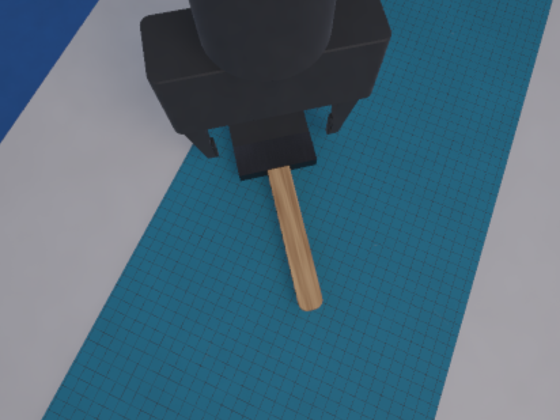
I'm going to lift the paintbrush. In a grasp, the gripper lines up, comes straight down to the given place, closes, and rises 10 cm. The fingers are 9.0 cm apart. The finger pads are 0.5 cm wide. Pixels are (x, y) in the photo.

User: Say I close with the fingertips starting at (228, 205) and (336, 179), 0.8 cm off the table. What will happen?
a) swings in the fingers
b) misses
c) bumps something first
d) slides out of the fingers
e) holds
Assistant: e
